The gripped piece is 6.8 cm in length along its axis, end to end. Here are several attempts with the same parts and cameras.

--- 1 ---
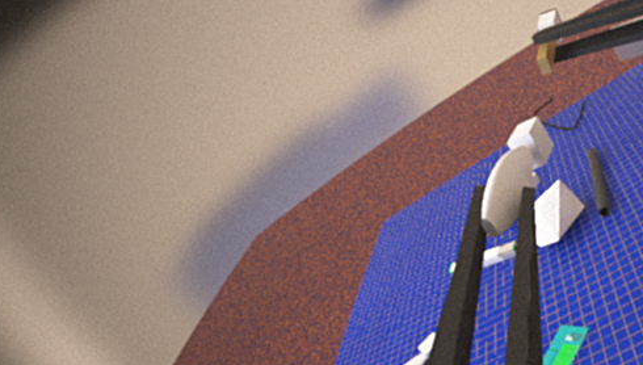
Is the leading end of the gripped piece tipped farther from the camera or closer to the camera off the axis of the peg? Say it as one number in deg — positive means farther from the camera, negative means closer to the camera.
6.2
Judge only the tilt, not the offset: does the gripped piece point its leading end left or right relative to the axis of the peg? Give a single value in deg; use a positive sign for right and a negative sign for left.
8.1
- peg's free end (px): (544, 66)
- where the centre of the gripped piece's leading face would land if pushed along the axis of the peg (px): (546, 70)

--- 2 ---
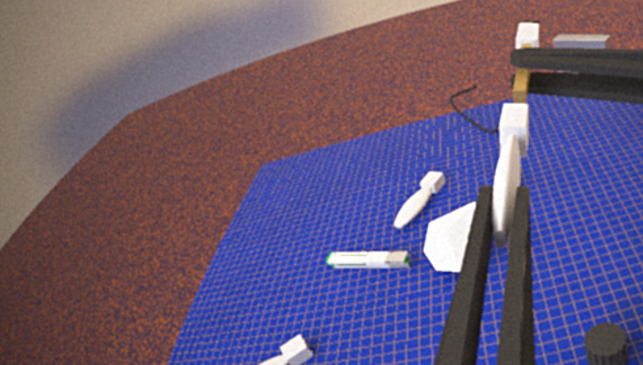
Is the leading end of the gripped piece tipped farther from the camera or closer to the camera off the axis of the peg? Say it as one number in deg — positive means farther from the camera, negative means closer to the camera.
0.0
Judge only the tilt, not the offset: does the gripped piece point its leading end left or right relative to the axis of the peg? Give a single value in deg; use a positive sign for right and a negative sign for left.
0.0
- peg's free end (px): (519, 100)
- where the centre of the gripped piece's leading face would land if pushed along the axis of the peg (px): (519, 100)

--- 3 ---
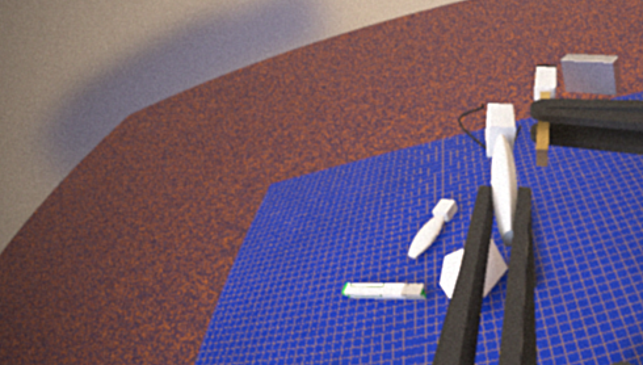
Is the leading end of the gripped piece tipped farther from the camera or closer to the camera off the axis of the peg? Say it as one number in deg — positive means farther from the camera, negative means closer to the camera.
1.2
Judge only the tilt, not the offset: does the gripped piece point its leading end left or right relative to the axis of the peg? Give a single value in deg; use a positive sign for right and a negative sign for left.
-8.2
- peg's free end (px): (541, 157)
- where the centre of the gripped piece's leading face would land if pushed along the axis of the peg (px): (500, 114)

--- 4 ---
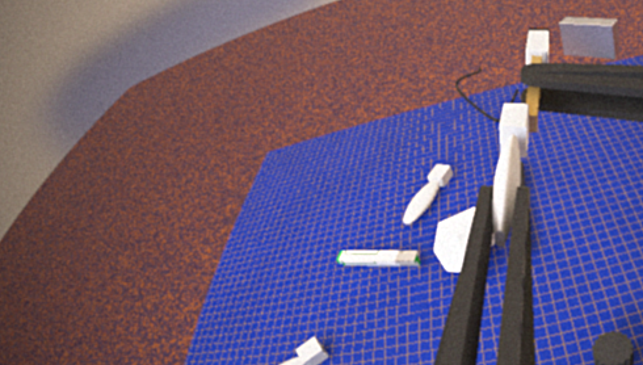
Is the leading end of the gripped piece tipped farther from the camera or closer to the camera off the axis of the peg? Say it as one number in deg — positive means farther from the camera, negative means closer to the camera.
4.7
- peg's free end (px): (530, 124)
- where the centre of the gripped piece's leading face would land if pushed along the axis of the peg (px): (518, 108)

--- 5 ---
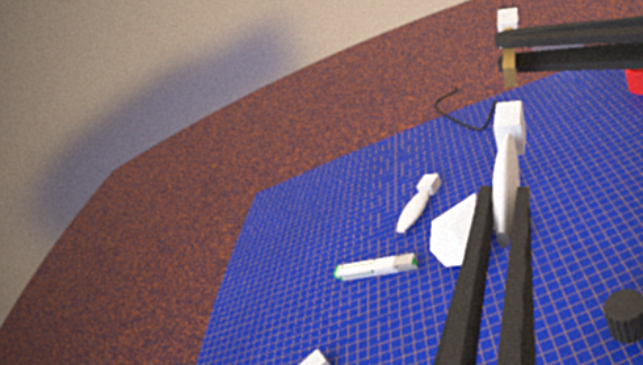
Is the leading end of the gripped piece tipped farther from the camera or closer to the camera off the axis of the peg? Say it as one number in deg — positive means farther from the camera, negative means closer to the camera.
-2.0
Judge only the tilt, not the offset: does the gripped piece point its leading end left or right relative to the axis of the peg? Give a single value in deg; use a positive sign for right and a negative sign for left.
3.3
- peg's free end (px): (509, 77)
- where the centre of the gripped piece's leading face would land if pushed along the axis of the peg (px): (510, 88)

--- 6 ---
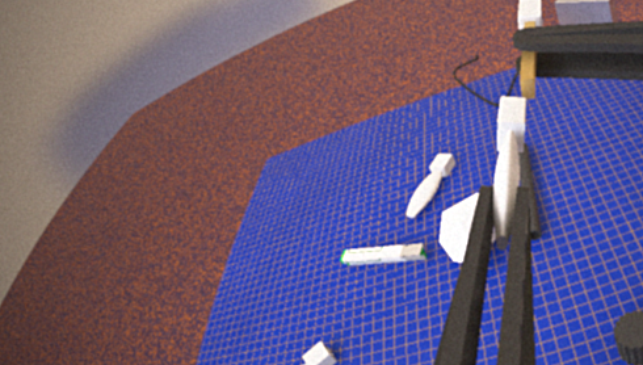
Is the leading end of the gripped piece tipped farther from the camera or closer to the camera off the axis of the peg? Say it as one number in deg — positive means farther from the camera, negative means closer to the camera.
1.0
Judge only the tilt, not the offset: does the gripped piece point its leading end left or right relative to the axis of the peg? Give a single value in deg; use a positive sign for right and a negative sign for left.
0.4
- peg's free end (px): (527, 89)
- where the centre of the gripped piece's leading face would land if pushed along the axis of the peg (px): (513, 107)

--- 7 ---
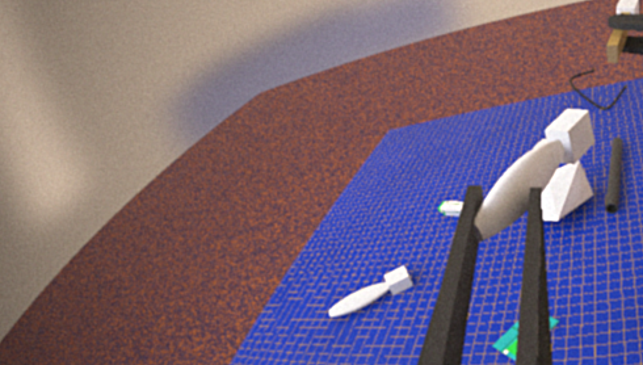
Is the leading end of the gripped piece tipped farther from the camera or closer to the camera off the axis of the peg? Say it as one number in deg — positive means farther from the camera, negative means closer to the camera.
-5.1
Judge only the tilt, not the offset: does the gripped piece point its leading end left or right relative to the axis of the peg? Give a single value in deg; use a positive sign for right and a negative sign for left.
14.6
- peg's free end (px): (612, 54)
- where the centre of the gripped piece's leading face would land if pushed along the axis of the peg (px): (607, 60)

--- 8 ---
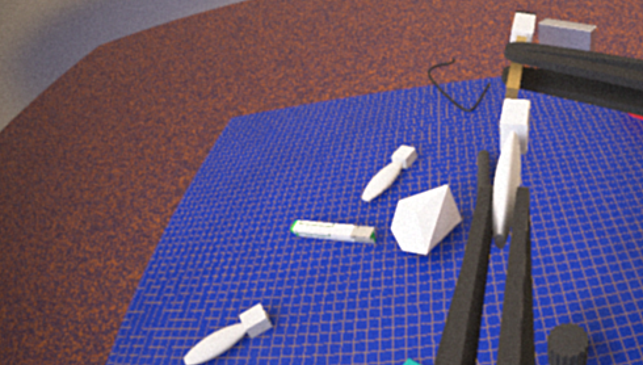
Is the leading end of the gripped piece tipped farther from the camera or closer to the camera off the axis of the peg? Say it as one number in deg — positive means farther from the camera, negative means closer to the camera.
0.0
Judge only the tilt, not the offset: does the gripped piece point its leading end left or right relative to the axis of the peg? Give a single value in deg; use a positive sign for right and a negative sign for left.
0.0
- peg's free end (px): (511, 97)
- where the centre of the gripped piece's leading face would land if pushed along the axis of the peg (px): (519, 98)
